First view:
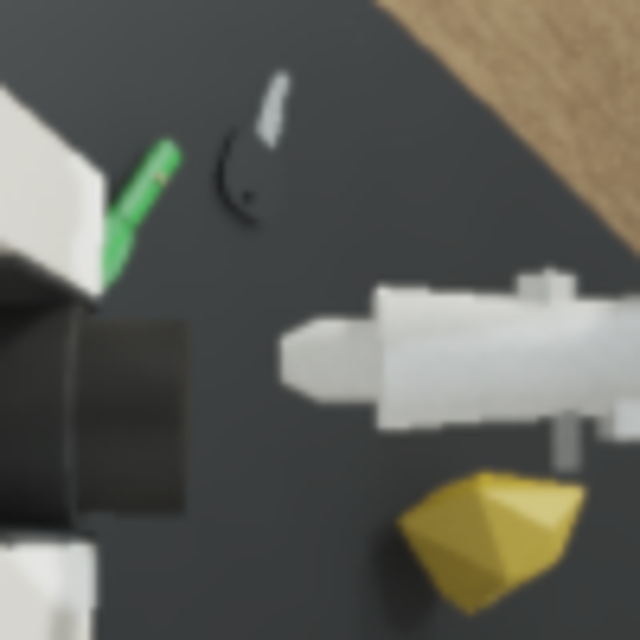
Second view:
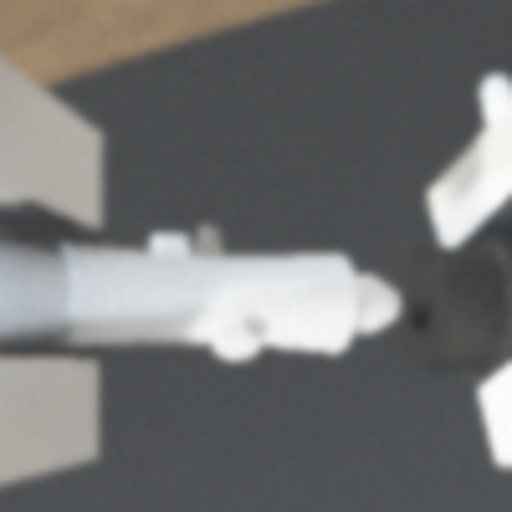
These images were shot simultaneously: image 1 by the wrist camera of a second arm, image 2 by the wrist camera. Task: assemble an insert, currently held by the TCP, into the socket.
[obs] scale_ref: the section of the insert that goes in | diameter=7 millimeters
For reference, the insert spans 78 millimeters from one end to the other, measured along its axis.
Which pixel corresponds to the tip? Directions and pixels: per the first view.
(282, 360)
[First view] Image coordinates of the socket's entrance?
(185, 416)
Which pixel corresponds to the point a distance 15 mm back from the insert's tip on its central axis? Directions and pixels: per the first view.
(456, 358)
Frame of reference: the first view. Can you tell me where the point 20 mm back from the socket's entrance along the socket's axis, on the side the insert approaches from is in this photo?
(404, 419)
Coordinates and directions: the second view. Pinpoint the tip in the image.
(391, 304)
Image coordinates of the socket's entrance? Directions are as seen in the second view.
(419, 307)
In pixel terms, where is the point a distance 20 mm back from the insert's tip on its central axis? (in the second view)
(249, 300)
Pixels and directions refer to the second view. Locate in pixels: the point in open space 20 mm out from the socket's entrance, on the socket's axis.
(287, 303)
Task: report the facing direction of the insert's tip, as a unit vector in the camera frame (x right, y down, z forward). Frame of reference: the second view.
[0.95, 0.01, 0.32]
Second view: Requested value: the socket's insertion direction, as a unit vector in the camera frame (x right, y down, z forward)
[0.96, 0.01, 0.28]
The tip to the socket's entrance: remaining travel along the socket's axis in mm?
8.5 mm
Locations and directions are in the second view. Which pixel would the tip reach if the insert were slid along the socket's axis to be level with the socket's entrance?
(448, 306)
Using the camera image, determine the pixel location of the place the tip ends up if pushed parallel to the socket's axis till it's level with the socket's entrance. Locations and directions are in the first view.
(183, 359)
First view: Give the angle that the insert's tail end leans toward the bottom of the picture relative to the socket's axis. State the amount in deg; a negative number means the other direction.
-2
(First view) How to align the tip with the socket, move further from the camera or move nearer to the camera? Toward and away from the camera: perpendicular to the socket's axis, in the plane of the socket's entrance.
further
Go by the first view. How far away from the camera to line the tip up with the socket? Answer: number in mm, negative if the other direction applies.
7.1
